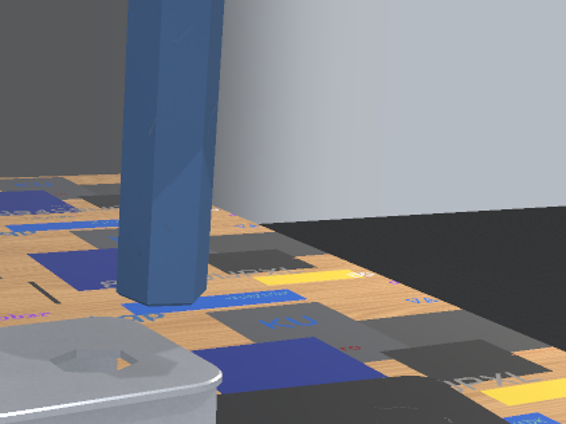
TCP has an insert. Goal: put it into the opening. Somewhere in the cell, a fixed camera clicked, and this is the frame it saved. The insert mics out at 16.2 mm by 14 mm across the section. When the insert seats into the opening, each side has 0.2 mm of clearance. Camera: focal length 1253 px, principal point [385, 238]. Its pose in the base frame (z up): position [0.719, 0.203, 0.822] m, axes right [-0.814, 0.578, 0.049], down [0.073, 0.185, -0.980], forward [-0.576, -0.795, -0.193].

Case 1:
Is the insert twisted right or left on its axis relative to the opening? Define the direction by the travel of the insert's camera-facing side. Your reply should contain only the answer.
right
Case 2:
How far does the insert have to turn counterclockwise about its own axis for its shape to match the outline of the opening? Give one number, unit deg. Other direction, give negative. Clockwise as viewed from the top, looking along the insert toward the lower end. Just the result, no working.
-16.7
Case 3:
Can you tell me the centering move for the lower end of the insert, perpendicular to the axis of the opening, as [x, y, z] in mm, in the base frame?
[7.0, -13.7, 0.0]
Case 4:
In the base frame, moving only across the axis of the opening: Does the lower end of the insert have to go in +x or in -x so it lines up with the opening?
+x
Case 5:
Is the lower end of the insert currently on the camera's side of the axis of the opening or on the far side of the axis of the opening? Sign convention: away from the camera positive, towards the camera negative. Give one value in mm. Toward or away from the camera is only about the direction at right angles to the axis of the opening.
-9.6
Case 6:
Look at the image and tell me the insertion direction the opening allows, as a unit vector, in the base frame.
[0.00, 0.00, -1.00]
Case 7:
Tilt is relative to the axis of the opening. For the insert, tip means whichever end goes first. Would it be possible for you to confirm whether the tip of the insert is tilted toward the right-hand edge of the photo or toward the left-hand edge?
It is tilted toward the left-hand edge.
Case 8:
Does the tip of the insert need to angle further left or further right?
Further right
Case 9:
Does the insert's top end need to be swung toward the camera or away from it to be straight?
The top end needs to be swung away from the camera.
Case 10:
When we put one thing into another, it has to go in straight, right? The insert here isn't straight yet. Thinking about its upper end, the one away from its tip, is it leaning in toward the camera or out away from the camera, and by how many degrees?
In toward the camera, 4.8 degrees.
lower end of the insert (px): [161, 294]
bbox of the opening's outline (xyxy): [50, 349, 136, 372]
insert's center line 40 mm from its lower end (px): [173, 70]
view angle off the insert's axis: 71.3°
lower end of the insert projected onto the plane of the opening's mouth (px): [160, 375]
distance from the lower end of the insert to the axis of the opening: 15.3 mm
